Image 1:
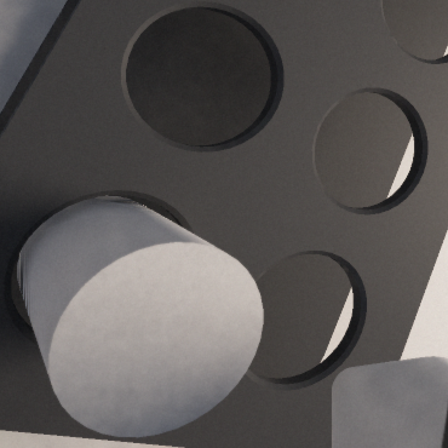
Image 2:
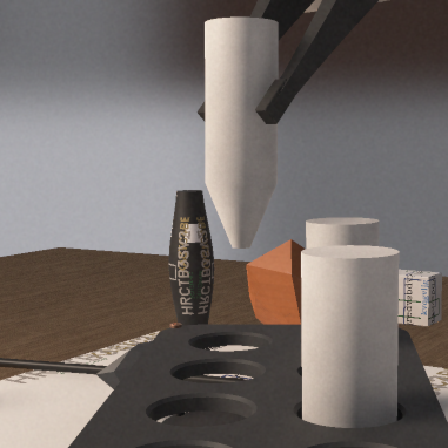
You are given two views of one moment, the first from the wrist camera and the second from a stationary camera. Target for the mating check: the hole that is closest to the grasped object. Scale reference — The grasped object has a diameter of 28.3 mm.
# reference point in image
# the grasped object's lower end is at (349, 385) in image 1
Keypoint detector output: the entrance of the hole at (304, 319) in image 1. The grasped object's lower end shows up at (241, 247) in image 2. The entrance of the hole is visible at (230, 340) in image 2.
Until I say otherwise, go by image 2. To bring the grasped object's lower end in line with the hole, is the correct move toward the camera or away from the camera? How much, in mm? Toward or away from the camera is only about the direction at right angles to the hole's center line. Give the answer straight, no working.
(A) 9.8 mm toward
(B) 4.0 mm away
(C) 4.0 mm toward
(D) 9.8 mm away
C
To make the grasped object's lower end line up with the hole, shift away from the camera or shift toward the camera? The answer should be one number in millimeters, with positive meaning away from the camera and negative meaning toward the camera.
-4.0
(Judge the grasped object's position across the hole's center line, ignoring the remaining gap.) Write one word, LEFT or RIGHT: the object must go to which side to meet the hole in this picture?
LEFT
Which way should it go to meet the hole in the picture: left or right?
Left
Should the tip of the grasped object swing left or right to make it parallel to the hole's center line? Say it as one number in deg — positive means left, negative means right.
-1
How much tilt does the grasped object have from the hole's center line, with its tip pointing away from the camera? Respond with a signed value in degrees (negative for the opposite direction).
-2
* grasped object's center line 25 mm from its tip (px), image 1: (411, 441)
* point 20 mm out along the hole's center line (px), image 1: (340, 342)
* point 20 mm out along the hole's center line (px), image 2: (229, 291)
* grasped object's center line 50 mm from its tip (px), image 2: (241, 120)
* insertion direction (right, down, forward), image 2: [0.01, 0.99, 0.17]
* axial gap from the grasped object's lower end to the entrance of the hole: 37.0 mm
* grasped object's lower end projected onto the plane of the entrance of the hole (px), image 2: (242, 338)
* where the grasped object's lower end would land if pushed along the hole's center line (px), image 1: (279, 333)
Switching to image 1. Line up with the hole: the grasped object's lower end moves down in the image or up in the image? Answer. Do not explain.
up
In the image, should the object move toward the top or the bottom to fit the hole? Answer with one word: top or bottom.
top
